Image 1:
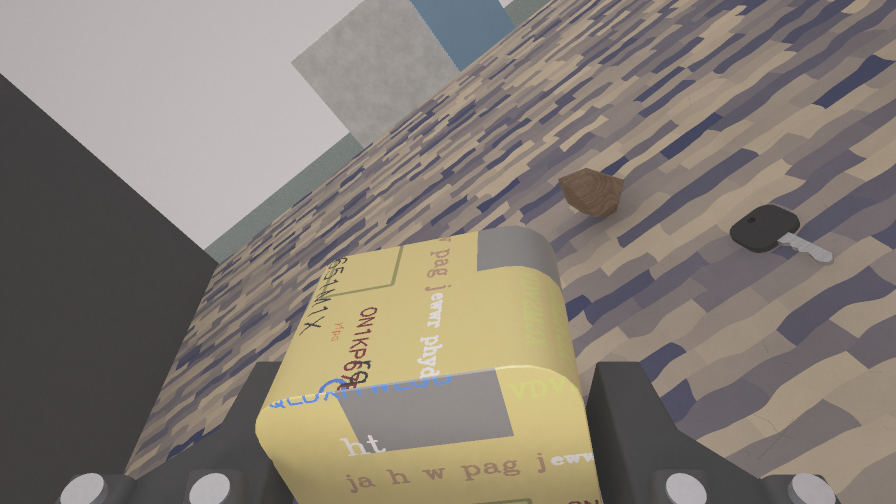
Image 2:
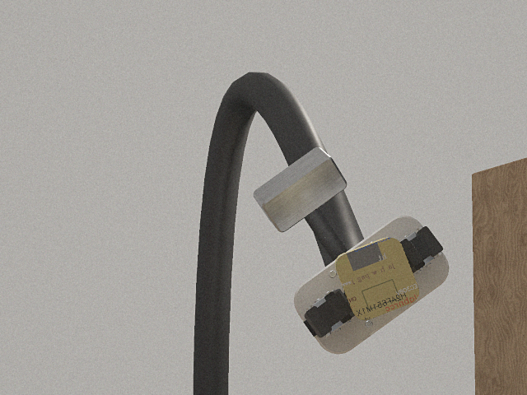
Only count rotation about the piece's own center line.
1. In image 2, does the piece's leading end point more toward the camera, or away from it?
toward
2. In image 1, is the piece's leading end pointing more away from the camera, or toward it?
away
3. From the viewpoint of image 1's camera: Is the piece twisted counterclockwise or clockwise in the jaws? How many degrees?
14° counterclockwise
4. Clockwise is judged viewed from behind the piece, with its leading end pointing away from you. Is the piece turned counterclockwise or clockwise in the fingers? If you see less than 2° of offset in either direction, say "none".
counterclockwise
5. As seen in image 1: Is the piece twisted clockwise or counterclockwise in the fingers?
counterclockwise
